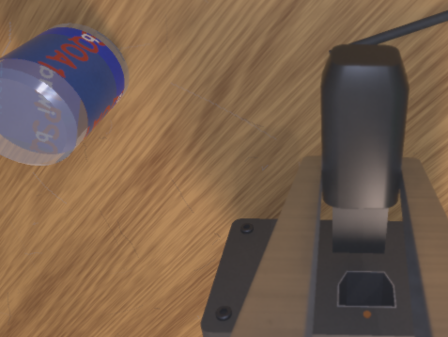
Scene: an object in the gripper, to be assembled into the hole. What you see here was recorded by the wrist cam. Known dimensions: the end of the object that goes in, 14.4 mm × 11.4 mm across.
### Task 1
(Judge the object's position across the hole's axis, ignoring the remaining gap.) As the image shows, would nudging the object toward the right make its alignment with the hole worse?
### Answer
No
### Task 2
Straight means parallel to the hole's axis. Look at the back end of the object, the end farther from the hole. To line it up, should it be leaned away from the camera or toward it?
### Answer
Away
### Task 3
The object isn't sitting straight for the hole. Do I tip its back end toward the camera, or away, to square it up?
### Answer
Away
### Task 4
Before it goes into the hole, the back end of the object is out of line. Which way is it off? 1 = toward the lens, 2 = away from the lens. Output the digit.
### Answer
1
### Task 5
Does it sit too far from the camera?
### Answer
Yes.
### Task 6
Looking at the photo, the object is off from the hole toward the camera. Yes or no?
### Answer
No
